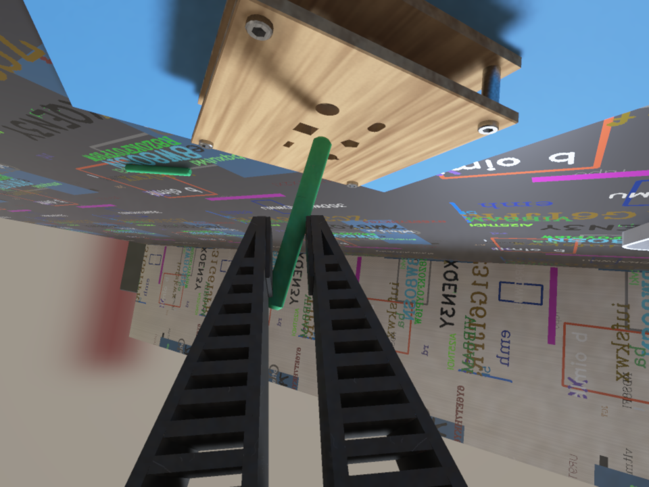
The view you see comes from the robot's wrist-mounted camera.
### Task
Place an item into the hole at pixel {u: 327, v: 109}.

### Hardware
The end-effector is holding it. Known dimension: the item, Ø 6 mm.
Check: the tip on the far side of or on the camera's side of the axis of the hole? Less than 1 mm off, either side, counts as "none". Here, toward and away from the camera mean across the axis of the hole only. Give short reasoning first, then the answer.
Tip at [323, 139], hole at [327, 109]
Gap along the axis ≈ 6.7 mm
Pushed straight in, it lands at [326, 119]
Its miss has a component of 9.5 px away from the camera
Scale that way ≈ 1.59 px/mm
Offset = 9.5 / 1.59 = 6.0 mm
=> far side
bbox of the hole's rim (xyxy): [315, 103, 339, 115]
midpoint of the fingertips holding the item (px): [288, 228]
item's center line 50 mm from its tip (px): [275, 295]
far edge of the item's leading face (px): [323, 141]
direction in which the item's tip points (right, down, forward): [0.28, -0.95, 0.13]
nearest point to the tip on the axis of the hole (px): [324, 130]
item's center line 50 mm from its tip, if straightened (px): [303, 300]
